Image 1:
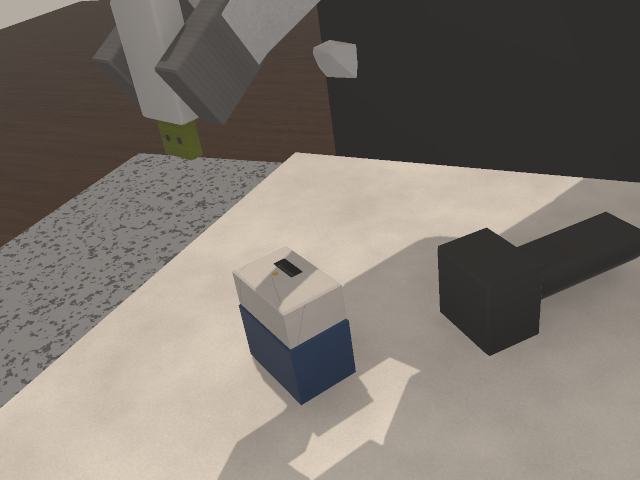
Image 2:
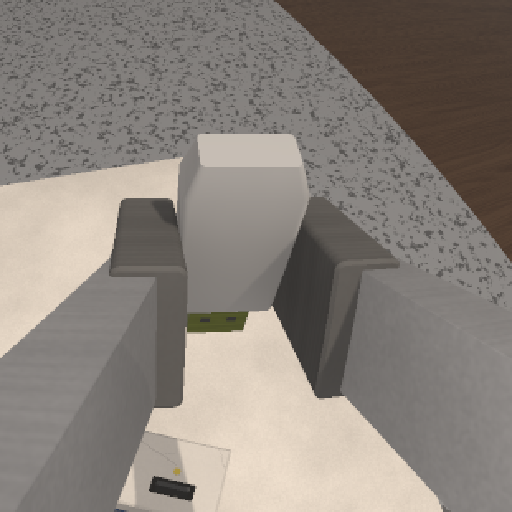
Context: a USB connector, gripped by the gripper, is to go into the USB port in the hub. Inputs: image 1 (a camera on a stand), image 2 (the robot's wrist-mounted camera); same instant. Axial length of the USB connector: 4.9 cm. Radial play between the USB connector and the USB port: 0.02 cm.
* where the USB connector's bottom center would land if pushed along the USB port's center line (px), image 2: (193, 406)
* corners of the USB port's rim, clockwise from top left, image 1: (272, 263), (284, 258), (303, 271), (291, 277)
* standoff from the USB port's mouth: 53 mm
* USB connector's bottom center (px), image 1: (184, 154)

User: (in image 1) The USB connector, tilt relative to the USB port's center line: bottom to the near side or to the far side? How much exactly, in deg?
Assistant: 0 deg

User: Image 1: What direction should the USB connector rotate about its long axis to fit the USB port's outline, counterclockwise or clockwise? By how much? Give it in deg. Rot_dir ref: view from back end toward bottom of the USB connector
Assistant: clockwise, 15 deg
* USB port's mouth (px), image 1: (287, 267)

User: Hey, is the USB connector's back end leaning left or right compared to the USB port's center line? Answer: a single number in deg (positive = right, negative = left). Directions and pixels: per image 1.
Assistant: 0
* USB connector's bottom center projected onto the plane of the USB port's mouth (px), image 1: (223, 299)
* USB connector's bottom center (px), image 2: (214, 323)
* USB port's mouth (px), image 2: (172, 488)
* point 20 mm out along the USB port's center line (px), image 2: (176, 474)

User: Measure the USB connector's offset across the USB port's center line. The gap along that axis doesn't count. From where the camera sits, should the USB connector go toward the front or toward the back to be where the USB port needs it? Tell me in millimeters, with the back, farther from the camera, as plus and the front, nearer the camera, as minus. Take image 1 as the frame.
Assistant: +10 mm

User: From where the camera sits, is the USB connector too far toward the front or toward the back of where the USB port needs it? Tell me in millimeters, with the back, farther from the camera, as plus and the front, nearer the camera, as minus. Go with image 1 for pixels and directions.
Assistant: -10 mm
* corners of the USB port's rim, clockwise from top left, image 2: (153, 475), (196, 485), (192, 501), (148, 491)

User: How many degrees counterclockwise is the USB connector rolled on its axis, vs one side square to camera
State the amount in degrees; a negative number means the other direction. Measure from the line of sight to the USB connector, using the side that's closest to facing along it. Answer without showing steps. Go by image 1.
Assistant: +34
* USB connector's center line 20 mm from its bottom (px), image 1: (166, 88)

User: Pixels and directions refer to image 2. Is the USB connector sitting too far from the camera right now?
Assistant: Yes

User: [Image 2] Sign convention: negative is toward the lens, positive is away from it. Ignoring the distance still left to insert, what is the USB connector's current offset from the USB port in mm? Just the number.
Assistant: 26
